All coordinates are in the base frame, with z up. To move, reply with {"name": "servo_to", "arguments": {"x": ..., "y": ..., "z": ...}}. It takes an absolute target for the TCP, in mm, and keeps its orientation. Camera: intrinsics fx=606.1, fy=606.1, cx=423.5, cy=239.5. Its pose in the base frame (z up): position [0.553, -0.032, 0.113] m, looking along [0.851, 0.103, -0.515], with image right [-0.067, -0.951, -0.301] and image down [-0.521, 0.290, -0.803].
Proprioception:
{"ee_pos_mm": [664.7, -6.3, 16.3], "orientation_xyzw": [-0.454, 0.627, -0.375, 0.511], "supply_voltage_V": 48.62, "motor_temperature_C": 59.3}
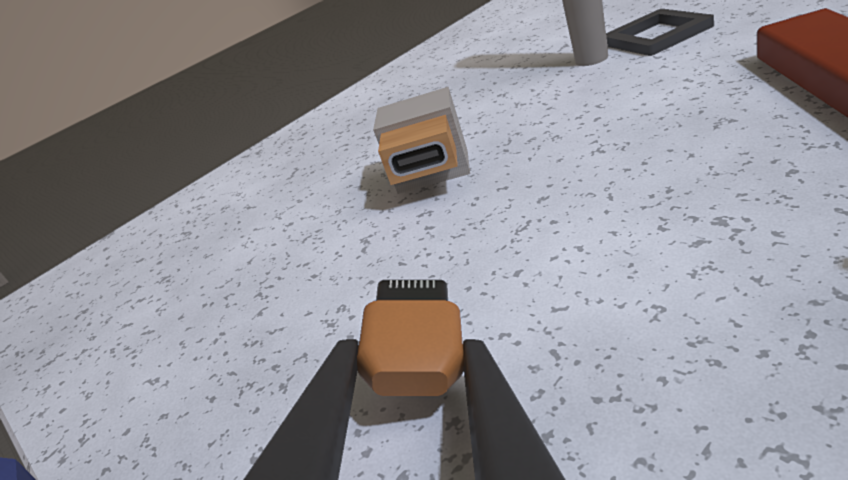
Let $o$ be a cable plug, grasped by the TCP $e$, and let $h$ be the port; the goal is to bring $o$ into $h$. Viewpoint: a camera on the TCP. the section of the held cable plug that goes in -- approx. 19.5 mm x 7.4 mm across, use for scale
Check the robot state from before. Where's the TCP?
[664.7, -6.3, 16.3]
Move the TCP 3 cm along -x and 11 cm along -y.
{"name": "servo_to", "arguments": {"x": 634.7, "y": -116.3, "z": 16.3}}
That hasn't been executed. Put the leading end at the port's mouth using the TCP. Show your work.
Now at [664.7, -6.3, 16.3]
Move by [73.8, -7.6, 4.6]
x: 664.7 + 73.8 = 738.5
y: -6.3 - 7.6 = -13.9
z: 16.3 + 4.6 = 20.9
Answer: {"name": "servo_to", "arguments": {"x": 738.5, "y": -13.9, "z": 20.9}}
